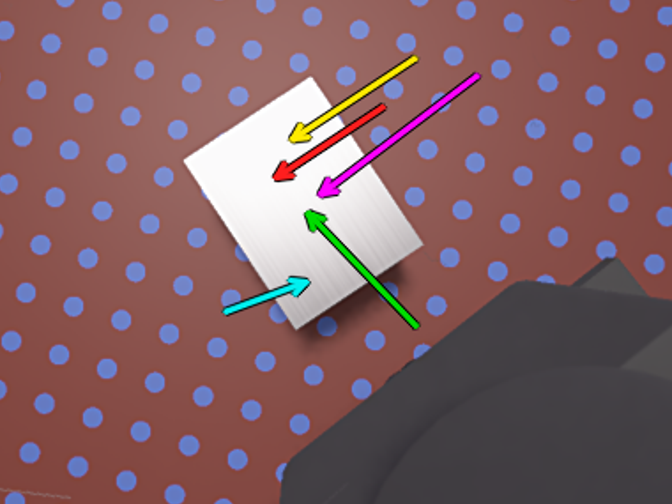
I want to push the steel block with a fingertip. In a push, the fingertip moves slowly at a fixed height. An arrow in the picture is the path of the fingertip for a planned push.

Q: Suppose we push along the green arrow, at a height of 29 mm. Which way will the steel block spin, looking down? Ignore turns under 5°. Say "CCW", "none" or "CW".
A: none
